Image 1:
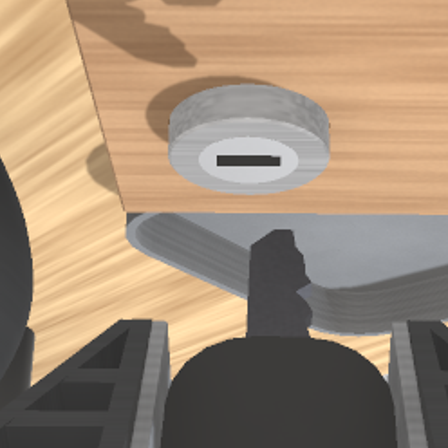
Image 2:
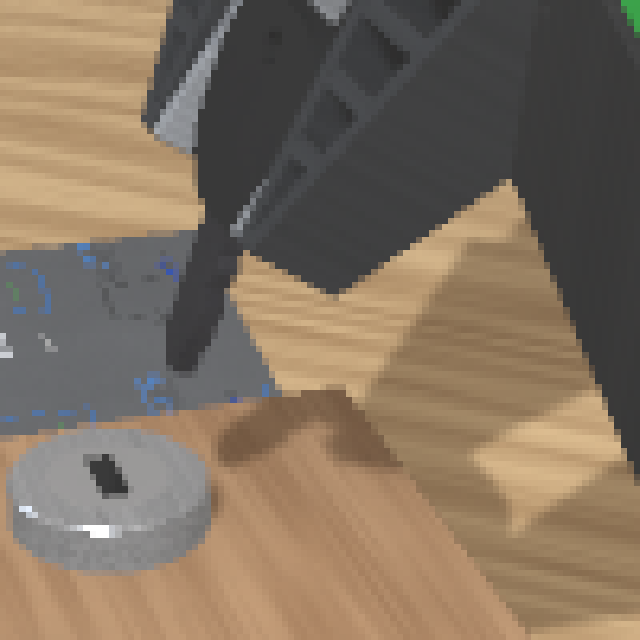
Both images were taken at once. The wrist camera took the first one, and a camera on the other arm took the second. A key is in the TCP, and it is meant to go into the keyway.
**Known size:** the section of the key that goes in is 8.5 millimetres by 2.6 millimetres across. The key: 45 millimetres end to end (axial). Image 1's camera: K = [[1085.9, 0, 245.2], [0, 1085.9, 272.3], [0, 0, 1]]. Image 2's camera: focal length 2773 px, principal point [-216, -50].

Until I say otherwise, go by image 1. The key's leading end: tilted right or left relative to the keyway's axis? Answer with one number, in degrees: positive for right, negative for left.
1
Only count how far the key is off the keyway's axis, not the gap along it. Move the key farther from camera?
Yes
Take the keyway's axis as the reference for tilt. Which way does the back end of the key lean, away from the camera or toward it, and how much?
Toward the camera, 20 degrees.
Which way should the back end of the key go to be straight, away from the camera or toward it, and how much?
Away from the camera, 20 degrees.
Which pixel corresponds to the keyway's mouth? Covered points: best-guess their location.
[248, 160]
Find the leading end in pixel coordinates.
[283, 236]
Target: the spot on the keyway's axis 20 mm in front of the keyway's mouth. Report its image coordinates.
[246, 289]
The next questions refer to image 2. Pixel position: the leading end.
[179, 369]
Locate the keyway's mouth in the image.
[107, 476]
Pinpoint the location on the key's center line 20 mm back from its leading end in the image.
[233, 209]
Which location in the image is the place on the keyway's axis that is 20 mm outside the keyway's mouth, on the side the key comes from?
[100, 323]
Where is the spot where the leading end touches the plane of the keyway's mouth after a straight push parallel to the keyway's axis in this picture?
[184, 486]
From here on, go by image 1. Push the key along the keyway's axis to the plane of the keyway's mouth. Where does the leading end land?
[283, 134]
